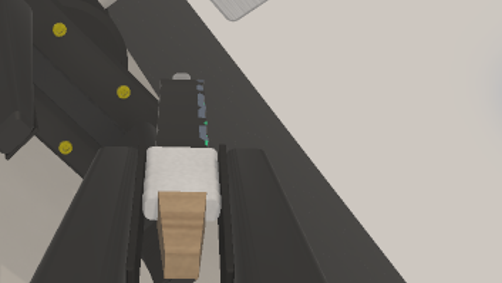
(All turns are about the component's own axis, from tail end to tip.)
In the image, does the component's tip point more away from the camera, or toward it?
Away
